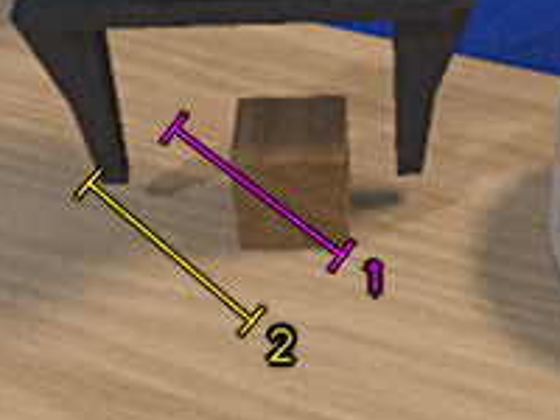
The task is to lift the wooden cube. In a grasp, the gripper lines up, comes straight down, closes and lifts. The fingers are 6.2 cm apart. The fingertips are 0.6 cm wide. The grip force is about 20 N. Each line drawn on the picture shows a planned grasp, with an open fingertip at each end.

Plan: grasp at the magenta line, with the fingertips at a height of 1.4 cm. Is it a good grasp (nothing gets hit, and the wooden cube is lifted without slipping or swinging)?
No.
